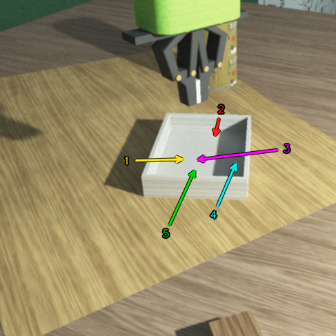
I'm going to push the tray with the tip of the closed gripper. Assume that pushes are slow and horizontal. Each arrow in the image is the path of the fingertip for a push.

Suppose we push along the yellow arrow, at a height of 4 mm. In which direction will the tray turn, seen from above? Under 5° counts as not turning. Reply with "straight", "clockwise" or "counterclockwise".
straight
